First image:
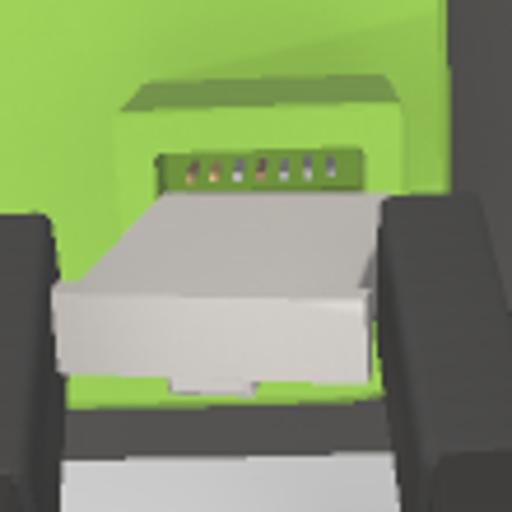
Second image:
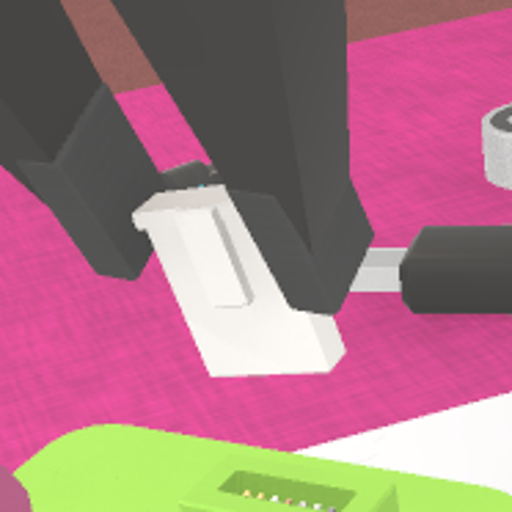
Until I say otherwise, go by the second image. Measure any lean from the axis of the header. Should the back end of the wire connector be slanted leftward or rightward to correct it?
It should be slanted rightward.
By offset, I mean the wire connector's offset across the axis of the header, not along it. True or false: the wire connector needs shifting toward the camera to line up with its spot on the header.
False
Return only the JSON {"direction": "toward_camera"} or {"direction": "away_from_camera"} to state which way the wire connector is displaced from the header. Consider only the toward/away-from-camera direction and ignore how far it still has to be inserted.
{"direction": "toward_camera"}
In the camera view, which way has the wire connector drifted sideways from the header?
To the right
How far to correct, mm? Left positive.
1.5 mm
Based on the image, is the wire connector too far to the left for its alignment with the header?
No
